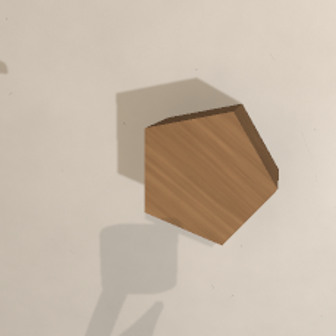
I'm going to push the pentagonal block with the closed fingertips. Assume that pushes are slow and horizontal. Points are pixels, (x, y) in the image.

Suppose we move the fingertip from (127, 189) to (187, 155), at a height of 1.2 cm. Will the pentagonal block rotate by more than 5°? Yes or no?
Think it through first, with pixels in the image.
In the image, it goes mostly right.
The center of mass is at (211, 169). Projected to the push's height, it's at (214, 166).
The push's line passes above the center of mass.
Pushing right, above the center of mass, turns it clockwise.
Answer: Yes
